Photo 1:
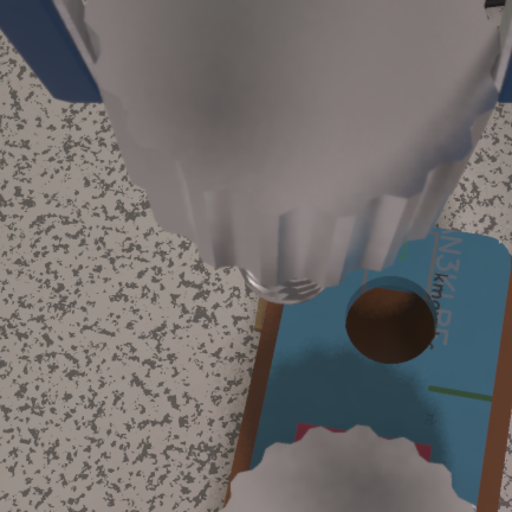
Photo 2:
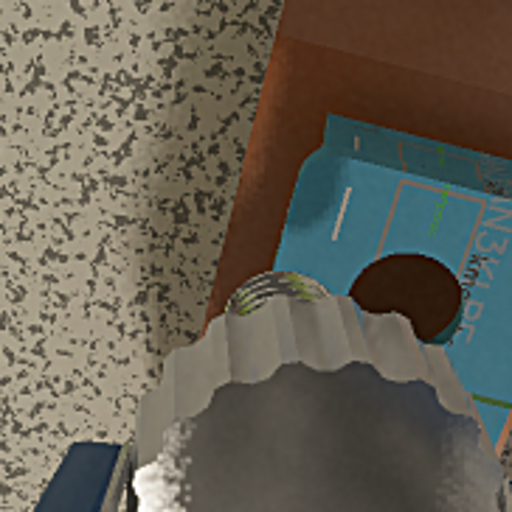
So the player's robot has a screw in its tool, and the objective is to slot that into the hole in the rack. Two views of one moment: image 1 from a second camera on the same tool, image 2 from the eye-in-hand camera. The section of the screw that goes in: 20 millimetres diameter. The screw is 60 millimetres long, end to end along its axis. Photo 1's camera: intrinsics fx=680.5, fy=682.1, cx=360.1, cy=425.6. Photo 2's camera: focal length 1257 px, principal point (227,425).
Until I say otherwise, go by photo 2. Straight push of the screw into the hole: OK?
Not yet. Tilt the screw's back end 8 degrees left, pivoting on its tip. Move the screw 21.5 mm right and 6.2 mm to the far side. Then push it straight in.
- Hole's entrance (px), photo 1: (391,319)
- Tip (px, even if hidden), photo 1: (286,260)
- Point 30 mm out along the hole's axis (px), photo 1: (398,262)
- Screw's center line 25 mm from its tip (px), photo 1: (291,193)
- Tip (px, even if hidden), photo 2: (280,322)
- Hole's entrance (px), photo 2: (405,306)
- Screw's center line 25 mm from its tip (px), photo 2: (293,394)
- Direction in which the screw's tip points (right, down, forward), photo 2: [-0.04, -0.50, 0.86]
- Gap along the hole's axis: 20.7 mm
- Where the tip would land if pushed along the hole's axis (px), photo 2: (287,272)
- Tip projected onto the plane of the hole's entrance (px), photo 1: (296,299)
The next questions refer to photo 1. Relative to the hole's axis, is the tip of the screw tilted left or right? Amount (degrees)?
Left, 8 degrees
